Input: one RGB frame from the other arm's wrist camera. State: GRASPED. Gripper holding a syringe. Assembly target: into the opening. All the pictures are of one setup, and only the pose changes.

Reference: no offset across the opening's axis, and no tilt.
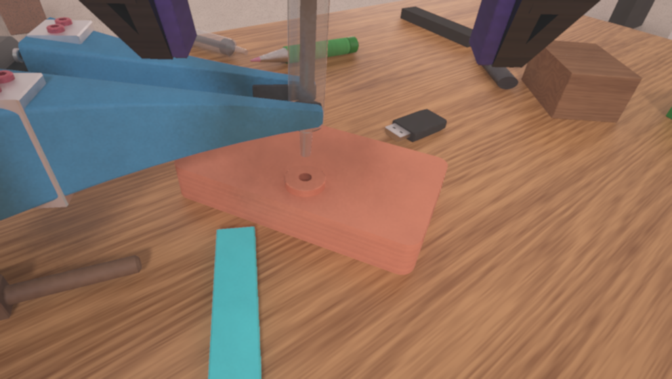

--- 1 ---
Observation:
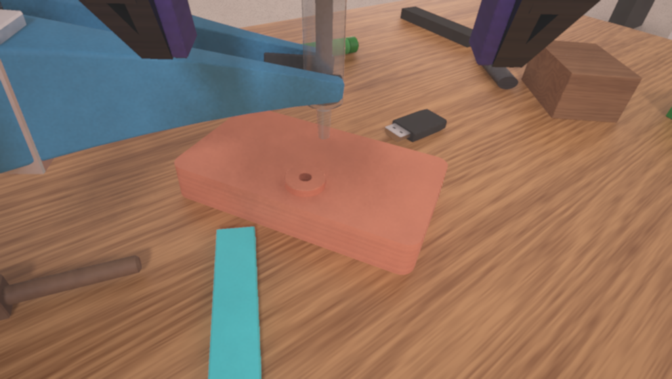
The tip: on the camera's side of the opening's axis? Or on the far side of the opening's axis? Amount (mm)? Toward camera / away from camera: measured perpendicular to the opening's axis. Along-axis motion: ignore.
8.8 mm to the camera's side
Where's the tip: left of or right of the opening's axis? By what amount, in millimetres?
7.2 mm right
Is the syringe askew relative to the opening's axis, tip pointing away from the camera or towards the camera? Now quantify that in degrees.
0°
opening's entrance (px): (305, 177)
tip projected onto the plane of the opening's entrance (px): (321, 190)

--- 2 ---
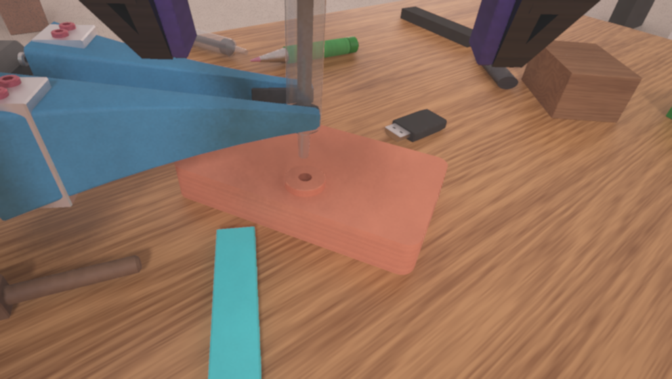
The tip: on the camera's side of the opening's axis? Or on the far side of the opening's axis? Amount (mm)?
3.0 mm to the far side
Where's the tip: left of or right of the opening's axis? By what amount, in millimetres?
0.8 mm left
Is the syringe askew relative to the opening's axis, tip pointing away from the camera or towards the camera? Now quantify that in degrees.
0°
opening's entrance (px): (305, 177)
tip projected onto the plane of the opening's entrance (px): (303, 173)

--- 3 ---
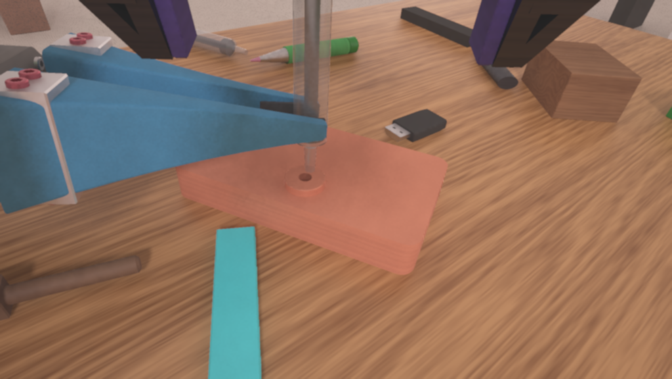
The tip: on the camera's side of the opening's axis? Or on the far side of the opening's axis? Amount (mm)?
2.0 mm to the far side
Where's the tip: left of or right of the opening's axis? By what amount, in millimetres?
2.1 mm right
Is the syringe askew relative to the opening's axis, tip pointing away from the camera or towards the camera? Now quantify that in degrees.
6° towards
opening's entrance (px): (305, 177)
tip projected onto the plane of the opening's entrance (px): (309, 174)

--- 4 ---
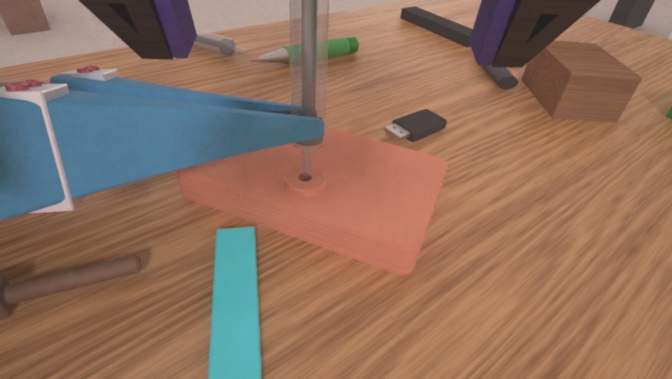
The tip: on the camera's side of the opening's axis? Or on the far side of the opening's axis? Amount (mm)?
0.3 mm to the far side
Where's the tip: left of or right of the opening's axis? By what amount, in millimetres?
1.2 mm right
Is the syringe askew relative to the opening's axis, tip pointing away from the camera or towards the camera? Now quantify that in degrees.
8° towards
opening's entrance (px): (305, 177)
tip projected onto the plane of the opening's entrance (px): (307, 176)

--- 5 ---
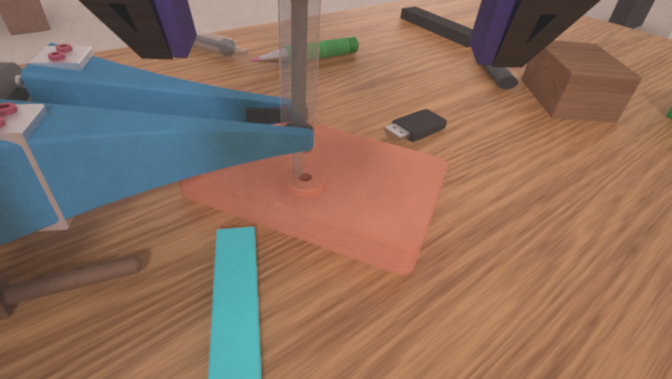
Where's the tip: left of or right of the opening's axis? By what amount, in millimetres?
3.2 mm left
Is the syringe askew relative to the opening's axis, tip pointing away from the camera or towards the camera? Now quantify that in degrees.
1° away
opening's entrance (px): (305, 177)
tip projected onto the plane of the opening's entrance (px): (297, 176)

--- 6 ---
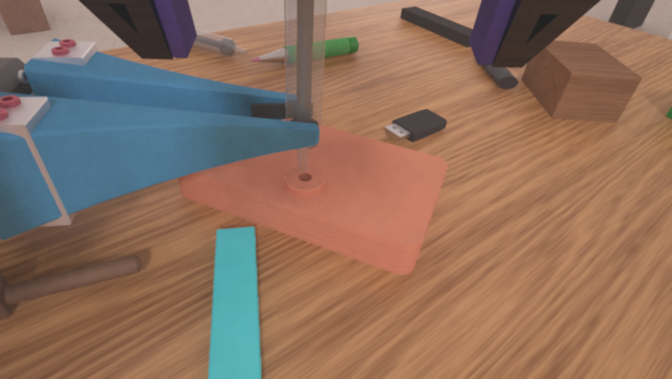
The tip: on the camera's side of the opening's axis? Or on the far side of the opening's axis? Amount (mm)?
0.2 mm to the camera's side
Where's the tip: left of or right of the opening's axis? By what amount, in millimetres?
1.1 mm left
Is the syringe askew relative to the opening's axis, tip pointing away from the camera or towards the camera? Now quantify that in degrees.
1° away
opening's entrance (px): (305, 177)
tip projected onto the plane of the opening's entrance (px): (302, 177)
